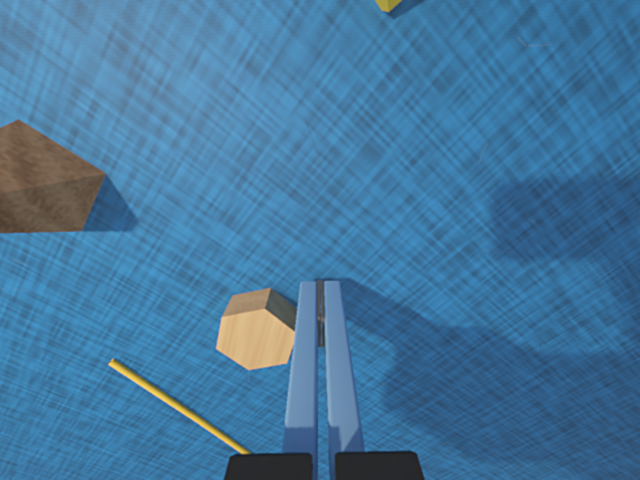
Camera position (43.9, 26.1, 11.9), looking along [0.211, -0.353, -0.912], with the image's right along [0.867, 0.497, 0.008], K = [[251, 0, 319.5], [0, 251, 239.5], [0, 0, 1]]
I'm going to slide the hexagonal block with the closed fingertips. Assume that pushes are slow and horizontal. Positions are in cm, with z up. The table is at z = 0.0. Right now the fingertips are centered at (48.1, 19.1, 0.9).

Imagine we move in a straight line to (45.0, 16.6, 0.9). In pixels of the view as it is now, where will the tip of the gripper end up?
(249, 303)

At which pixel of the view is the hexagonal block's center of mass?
(259, 329)

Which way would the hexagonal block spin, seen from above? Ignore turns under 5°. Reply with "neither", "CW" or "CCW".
CCW
